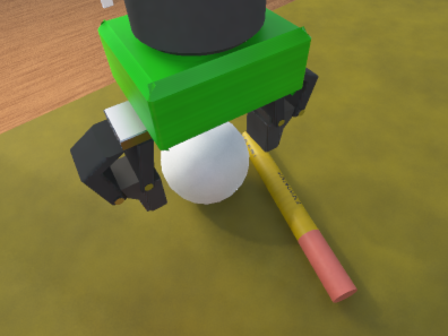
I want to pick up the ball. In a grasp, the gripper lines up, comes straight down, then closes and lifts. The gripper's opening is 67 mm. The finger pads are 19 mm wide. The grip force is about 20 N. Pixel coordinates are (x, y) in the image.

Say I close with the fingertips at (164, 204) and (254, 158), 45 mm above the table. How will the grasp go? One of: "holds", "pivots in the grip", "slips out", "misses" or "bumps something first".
slips out
